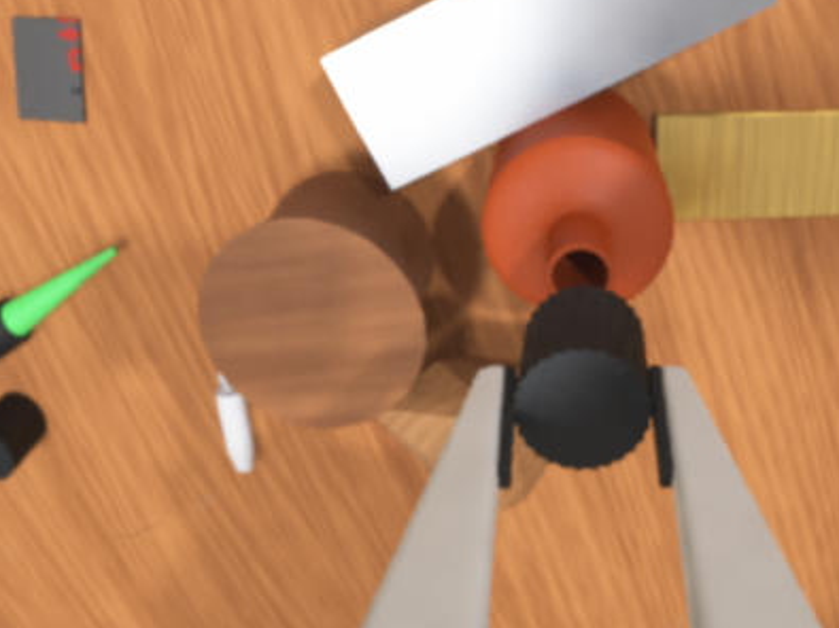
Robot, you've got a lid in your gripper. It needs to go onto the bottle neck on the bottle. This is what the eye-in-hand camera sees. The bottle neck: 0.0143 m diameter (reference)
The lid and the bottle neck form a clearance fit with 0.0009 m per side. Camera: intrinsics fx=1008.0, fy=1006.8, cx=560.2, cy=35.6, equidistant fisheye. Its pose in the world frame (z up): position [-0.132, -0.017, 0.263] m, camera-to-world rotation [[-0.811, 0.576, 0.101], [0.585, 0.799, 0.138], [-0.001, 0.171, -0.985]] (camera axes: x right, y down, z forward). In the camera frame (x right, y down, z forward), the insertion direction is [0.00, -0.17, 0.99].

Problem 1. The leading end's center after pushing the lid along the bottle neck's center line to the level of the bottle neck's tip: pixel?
(581, 263)
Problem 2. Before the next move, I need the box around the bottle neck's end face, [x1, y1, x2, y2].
[545, 243, 615, 307]
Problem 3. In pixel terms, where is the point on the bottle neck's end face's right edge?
(615, 274)
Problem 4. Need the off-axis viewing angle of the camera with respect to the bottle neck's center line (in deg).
24 degrees
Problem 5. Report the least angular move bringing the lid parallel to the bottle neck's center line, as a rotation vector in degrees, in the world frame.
[-4, 1, 0]
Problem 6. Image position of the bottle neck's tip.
(580, 275)
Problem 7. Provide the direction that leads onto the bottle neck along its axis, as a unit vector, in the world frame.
[0.00, 0.00, -1.00]
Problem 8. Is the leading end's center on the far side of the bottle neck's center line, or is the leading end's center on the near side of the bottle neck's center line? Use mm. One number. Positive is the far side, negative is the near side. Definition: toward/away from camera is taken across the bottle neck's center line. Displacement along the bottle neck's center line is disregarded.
-3
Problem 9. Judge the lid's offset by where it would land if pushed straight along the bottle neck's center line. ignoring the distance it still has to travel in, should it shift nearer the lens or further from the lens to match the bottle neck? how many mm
further from the lens, 3 mm
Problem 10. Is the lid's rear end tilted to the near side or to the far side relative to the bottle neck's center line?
near side
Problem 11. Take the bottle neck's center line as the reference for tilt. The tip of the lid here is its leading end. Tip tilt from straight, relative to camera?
4° away from the camera.
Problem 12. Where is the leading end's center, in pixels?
(584, 340)
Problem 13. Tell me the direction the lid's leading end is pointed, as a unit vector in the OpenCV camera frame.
[0.03, -0.10, 0.99]
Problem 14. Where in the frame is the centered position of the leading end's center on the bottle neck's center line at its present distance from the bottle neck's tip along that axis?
(583, 353)
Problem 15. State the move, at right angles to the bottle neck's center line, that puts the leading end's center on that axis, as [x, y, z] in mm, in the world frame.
[1.7, 2.1, 0.0]
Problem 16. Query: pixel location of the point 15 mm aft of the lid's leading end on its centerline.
(583, 377)
